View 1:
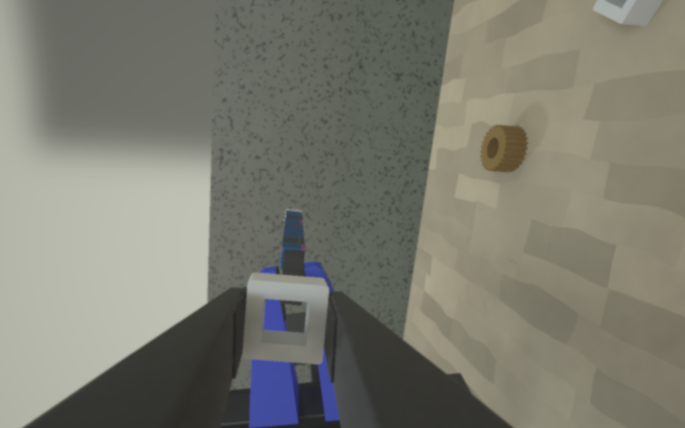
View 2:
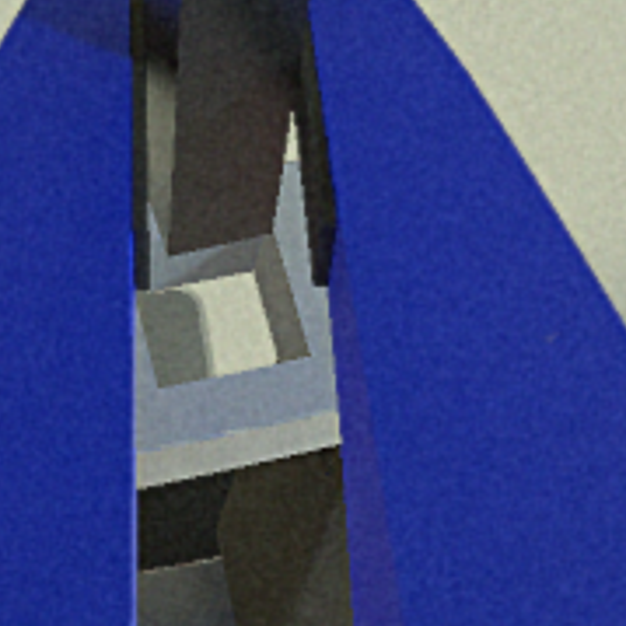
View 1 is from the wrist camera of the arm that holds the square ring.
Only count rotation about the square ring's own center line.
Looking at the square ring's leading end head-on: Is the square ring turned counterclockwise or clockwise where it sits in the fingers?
Counterclockwise
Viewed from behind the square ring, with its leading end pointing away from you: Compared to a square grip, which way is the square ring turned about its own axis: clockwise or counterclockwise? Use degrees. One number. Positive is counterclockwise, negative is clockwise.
-2
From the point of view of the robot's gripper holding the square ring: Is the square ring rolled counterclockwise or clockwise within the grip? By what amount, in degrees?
Clockwise, 2°
